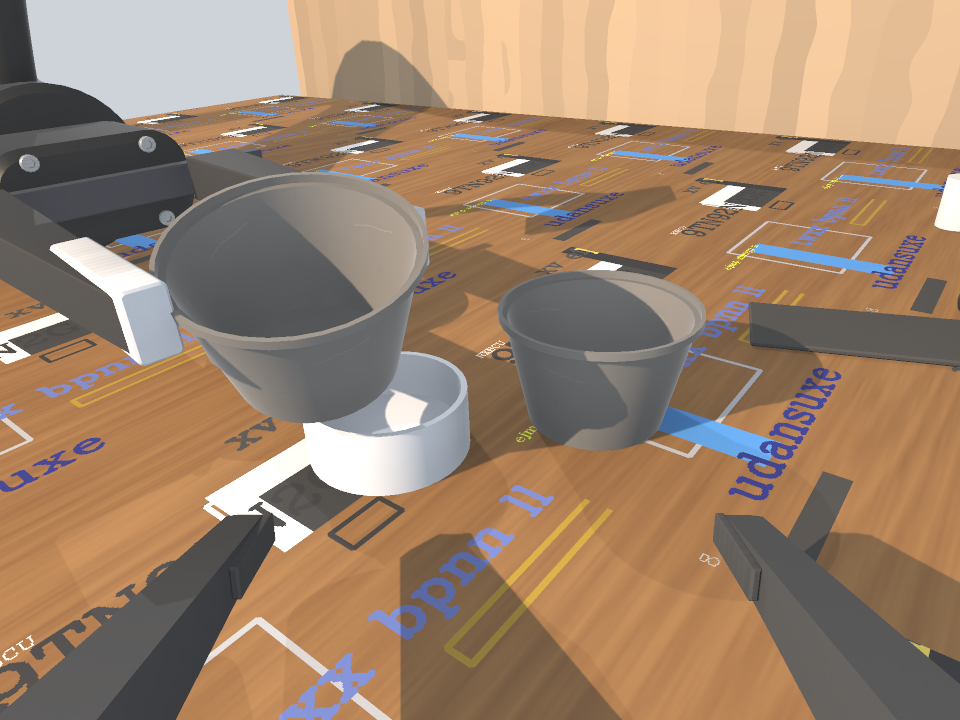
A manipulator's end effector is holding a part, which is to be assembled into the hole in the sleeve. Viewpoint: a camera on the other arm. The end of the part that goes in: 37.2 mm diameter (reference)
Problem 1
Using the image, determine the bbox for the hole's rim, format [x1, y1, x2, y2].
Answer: [306, 354, 460, 433]

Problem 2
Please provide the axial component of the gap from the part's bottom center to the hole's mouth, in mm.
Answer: 15.8

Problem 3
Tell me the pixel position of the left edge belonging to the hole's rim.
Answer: [305, 401]

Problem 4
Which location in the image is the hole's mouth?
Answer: [384, 389]

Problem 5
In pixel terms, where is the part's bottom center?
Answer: [318, 359]

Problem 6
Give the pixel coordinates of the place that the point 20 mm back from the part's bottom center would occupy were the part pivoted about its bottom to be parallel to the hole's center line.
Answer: [304, 278]

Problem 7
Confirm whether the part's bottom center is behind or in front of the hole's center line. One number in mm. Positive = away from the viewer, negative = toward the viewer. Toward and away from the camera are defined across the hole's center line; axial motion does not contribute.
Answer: -8.9

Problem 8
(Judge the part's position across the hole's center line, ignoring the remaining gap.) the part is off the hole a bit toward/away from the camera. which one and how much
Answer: toward, 8.9 mm

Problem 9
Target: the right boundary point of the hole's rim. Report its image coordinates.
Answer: [459, 378]

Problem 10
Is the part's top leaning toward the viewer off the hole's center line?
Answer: Yes

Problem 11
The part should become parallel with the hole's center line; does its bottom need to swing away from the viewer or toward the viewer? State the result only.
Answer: Toward

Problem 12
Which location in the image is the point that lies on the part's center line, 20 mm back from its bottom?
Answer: [303, 294]

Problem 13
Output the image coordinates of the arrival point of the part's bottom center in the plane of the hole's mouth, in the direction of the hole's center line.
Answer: [328, 416]

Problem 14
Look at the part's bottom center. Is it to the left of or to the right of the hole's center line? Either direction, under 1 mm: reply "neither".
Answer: Left

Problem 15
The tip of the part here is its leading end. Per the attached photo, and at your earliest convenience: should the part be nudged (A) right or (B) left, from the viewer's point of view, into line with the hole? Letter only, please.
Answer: A

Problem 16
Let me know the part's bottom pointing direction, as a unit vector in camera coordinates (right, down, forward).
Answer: [-0.02, 0.68, 0.73]
